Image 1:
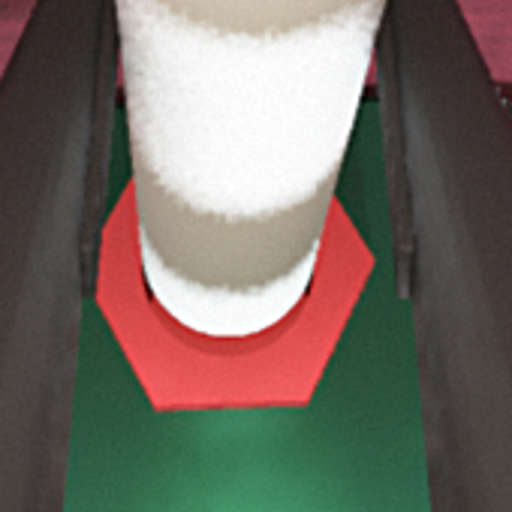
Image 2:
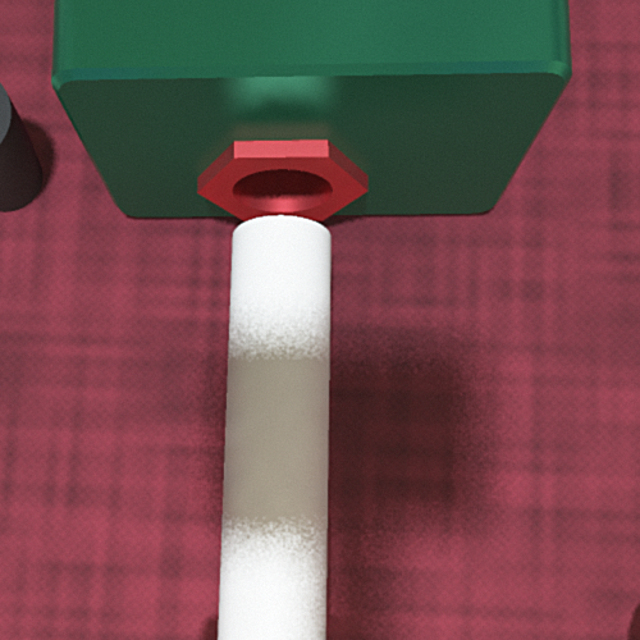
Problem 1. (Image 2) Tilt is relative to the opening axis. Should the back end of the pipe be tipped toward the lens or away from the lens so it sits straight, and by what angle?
Away from the lens, 3°
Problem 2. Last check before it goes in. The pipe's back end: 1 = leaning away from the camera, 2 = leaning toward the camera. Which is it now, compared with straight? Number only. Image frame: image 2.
2
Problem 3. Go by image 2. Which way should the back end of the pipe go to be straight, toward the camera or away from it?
Away from the camera, by 3°.
